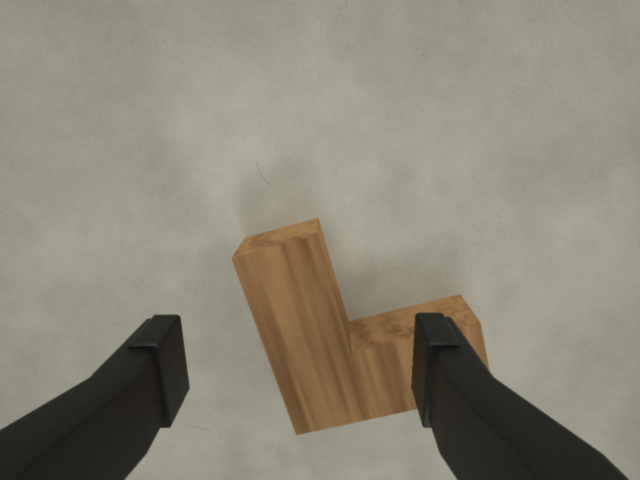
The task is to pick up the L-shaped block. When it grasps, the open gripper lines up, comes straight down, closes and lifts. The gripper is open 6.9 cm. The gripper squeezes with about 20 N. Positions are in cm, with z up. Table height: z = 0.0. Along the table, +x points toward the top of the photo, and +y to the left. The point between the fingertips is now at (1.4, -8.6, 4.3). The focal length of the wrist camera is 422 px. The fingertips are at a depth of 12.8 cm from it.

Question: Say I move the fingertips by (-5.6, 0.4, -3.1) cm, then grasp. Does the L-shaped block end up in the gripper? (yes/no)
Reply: no

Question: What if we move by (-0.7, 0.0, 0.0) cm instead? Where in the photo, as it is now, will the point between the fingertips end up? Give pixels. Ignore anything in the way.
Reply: (298, 371)

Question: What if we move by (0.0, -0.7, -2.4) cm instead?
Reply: (323, 315)
